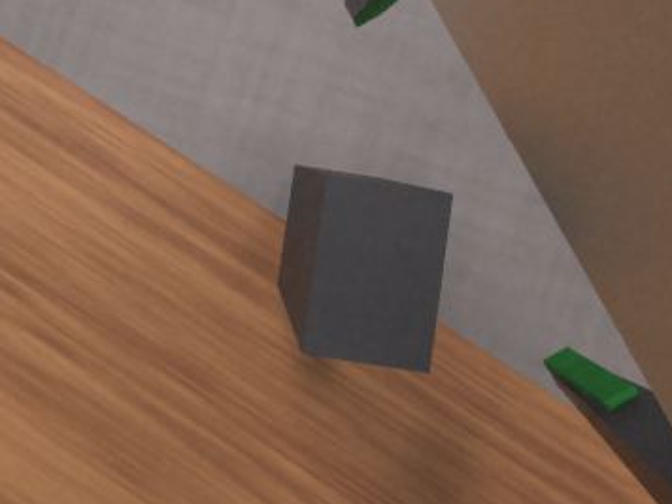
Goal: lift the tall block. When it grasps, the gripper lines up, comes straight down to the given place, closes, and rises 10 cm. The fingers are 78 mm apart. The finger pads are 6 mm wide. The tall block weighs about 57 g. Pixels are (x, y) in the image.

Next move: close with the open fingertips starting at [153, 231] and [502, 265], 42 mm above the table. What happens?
It's held firmly, and lifts cleanly.
